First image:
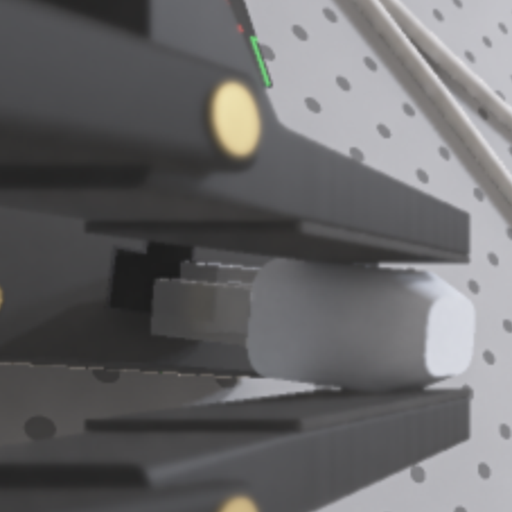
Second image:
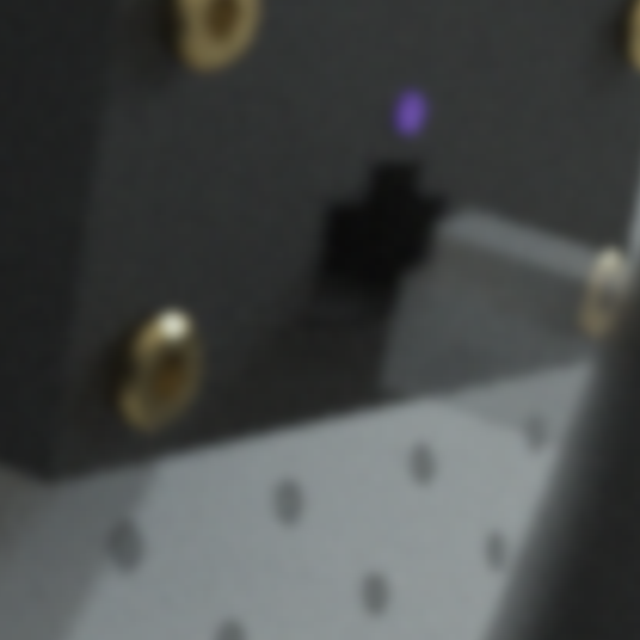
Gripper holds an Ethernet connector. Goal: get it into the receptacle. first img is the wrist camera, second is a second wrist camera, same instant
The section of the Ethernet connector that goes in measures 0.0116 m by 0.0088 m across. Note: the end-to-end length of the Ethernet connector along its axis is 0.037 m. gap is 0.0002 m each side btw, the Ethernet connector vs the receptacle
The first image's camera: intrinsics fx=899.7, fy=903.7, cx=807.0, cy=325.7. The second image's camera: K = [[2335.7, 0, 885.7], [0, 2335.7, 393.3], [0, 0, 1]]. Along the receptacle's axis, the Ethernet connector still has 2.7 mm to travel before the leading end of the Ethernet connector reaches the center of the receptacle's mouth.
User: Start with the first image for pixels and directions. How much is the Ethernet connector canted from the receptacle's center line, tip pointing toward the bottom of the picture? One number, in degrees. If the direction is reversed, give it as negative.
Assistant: -6
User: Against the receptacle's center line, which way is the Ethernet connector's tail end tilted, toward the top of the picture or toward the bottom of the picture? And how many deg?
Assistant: 6° down
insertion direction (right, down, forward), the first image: [-0.91, 0.00, 0.41]
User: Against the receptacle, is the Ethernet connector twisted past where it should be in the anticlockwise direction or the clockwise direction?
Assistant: anticlockwise
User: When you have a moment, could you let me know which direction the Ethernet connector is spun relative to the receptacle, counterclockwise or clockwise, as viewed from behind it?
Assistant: Counterclockwise
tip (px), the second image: [432, 304]
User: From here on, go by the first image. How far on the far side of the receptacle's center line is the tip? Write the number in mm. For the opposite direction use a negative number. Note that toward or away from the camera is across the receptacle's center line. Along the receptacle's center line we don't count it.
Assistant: 1.7
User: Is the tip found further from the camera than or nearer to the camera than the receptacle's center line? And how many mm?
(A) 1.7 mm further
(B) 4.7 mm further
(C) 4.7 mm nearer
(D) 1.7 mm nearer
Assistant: A
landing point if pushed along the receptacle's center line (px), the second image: [395, 292]
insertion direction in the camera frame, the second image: [-0.90, -0.28, 0.34]
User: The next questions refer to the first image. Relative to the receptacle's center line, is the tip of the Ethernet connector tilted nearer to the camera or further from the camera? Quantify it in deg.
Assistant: 10° nearer
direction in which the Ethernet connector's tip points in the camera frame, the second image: [-0.94, -0.32, 0.15]
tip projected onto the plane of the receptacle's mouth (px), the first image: [181, 306]
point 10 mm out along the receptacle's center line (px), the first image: [217, 284]
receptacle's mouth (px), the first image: [166, 285]
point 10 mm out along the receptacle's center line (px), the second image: [526, 302]
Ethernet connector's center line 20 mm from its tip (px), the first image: [327, 322]
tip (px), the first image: [194, 306]
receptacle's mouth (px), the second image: [380, 256]
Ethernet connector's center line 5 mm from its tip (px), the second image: [510, 332]
